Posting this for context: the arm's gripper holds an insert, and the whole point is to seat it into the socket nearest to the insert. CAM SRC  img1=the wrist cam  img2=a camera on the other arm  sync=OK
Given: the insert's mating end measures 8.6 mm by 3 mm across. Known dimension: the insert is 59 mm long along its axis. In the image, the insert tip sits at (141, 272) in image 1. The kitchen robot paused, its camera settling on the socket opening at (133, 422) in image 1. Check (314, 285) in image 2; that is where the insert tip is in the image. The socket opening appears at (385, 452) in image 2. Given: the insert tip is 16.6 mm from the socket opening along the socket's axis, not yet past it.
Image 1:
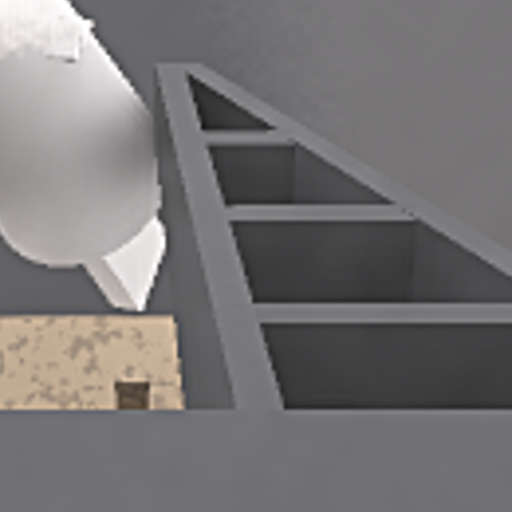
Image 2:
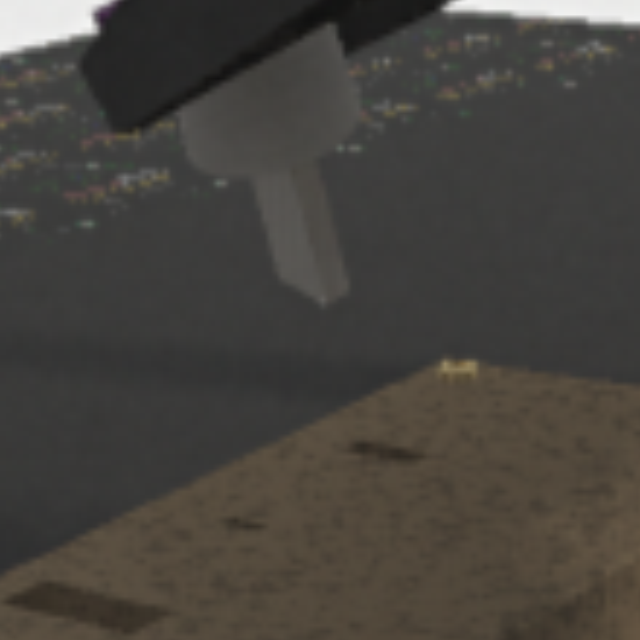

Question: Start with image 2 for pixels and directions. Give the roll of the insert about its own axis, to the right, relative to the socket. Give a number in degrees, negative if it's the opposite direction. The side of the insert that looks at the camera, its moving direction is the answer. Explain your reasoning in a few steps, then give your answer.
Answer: Across its tip, its midline runs from (303, 292) to (326, 279)
Matched to the socket, that would run from (307, 293) to (322, 277)
So it's rolled about 21° to the left
=> -21
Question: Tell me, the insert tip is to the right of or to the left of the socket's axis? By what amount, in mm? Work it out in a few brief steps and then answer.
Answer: Tip at (314, 285), socket at (385, 452)
Gap along the axis ≈ 16.6 mm
Pushed straight in, it lands at (322, 439)
Its miss has a component of 62.2 px to the left
Scale that way ≈ 9.63 px/mm
Offset = 62.2 / 9.63 = 6.5 mm
=> 6.5 mm left
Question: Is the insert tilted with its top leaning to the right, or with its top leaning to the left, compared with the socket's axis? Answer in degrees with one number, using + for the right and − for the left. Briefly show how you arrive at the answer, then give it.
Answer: Tip at (314, 285)
20 mm back along its center line: (269, 115)
If it were straight, that would be at (305, 88)
The difference has a component of 36.4 px to the left
At about 10.17 px/mm, that's 36.4 / 10.17 = 3.6 mm
Its top leans asin(3.6 / 20) = 10° that way, so its tip points to the right
=> -10
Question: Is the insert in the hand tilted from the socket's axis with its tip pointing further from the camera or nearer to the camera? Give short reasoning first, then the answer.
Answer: If it were straight, the insert would be seen about 75° from end-on
It's seen about 58° from end-on
Its top leans 75 - 58 = 17° nearer to the camera, so its tip points further from the camera
=> further
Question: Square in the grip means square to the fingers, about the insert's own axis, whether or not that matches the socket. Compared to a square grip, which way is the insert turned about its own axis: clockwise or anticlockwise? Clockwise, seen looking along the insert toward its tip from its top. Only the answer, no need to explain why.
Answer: clockwise
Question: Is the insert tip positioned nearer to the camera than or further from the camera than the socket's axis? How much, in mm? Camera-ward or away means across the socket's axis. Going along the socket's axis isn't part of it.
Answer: 5.2 mm further
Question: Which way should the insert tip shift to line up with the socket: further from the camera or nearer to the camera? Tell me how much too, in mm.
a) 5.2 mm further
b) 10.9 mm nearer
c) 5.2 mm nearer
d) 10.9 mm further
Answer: c
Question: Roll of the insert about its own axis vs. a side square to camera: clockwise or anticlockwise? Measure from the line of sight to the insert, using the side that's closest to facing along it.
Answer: anticlockwise
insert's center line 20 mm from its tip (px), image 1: (75, 171)
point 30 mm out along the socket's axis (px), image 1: (145, 274)
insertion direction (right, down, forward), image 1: [0.02, 0.58, 0.81]
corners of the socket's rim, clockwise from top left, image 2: (338, 451), (358, 440), (432, 453), (412, 464)
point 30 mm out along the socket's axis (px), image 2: (374, 162)
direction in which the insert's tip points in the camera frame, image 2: [0.27, 0.72, 0.64]
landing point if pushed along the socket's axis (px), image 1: (135, 352)
